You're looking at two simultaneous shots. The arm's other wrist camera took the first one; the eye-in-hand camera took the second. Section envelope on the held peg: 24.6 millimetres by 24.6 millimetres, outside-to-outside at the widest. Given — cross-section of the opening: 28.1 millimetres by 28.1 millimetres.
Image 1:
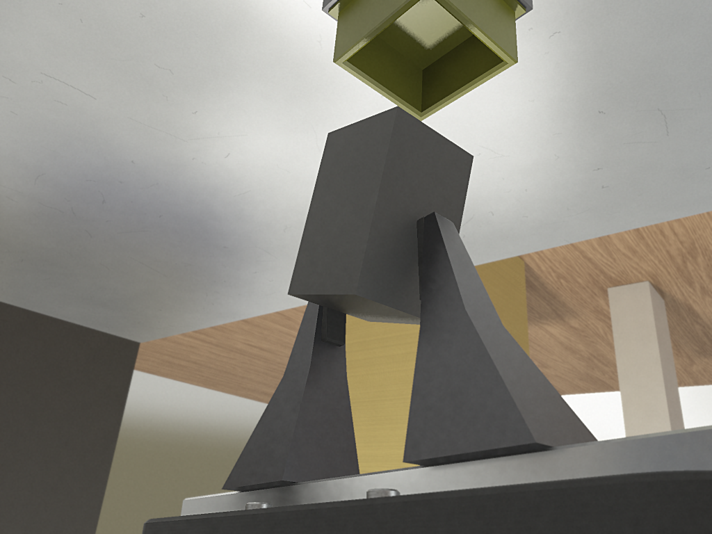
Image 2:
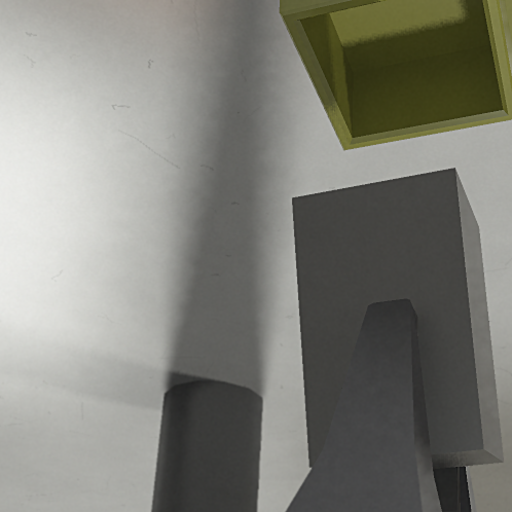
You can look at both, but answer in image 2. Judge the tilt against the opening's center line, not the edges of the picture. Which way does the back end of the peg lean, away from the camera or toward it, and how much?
Away from the camera, 13 degrees.
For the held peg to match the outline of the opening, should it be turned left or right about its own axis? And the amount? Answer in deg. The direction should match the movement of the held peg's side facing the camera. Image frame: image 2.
0°
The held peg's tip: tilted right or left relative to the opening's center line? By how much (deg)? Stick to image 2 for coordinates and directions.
4° left
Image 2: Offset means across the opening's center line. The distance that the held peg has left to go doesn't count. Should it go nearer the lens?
Yes
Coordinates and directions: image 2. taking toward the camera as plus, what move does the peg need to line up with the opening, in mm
+4.2 mm
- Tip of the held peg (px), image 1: (399, 144)
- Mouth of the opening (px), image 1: (424, 63)
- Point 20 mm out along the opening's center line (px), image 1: (422, 127)
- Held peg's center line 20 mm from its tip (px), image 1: (382, 224)
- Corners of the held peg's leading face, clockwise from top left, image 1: (328, 132), (397, 105), (473, 156), (400, 174)
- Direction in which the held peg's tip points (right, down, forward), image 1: [0.22, -0.95, 0.22]
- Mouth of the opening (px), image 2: (408, 71)
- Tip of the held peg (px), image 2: (391, 213)
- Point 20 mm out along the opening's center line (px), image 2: (410, 168)
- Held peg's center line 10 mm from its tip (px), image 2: (397, 273)
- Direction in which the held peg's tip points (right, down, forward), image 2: [-0.08, -0.98, 0.17]
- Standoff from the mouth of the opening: 25.3 mm
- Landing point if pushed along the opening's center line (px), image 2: (390, 90)
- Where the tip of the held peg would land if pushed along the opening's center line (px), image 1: (403, 62)
